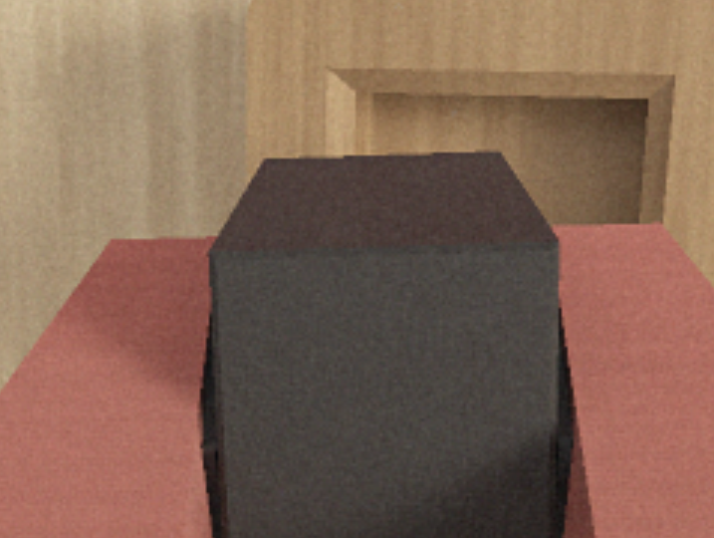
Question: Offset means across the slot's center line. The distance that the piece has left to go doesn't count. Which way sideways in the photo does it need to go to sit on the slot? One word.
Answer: right
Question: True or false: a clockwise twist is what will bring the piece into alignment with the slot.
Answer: True
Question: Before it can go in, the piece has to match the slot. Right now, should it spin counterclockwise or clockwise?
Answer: clockwise
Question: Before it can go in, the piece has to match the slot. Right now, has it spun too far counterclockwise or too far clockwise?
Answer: counterclockwise
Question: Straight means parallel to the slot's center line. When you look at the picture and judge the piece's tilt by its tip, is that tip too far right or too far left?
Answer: The tip is too far left.
